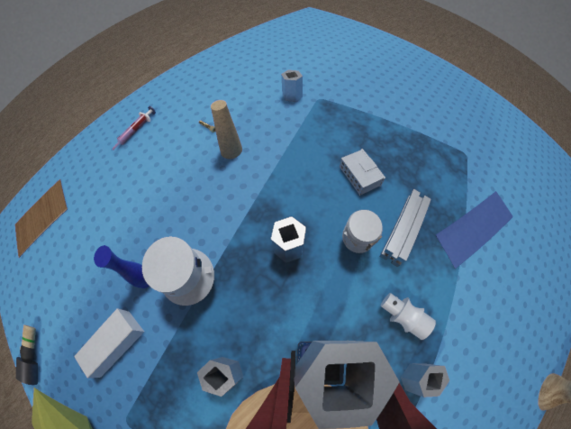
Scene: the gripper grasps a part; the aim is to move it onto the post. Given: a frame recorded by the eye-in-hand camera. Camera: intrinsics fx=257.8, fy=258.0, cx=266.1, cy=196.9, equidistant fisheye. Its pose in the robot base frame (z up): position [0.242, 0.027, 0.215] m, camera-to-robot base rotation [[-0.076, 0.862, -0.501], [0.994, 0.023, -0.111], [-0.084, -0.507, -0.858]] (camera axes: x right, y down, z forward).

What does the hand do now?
It's lined up and straight, so push it straight on.

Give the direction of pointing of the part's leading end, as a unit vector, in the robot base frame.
[0.00, -0.01, -1.00]

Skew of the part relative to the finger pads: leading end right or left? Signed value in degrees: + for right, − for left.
0

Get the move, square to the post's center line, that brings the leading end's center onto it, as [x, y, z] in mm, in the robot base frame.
[0.0, -0.1, 0.0]
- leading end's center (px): (328, 370)
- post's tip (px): (328, 370)
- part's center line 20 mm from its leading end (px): (338, 378)
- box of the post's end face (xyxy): [313, 357, 342, 383]
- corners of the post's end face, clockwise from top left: (315, 357), (342, 357), (341, 382), (313, 383)
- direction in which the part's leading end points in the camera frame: [0.08, 0.50, 0.86]
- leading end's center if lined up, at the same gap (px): (328, 370)
